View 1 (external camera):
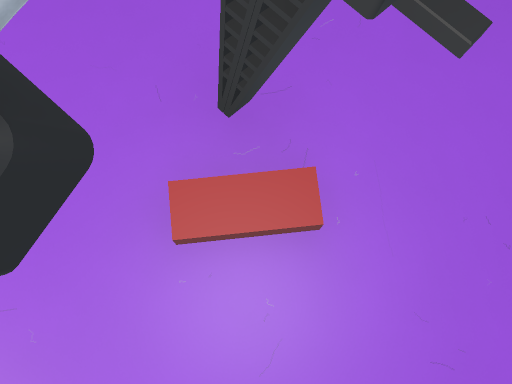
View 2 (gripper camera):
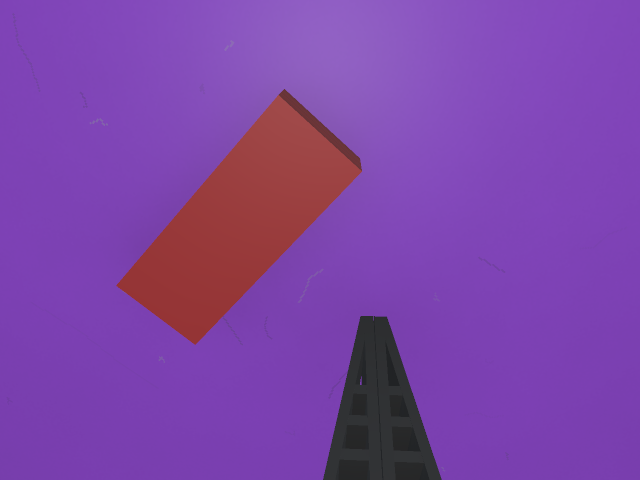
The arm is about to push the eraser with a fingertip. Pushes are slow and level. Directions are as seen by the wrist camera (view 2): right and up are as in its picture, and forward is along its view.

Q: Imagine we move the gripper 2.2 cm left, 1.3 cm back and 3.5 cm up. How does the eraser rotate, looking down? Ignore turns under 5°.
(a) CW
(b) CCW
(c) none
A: b

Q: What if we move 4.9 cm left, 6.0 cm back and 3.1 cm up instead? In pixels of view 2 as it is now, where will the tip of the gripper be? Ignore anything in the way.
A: (50, 180)

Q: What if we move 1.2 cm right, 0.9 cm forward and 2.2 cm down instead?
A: (415, 411)
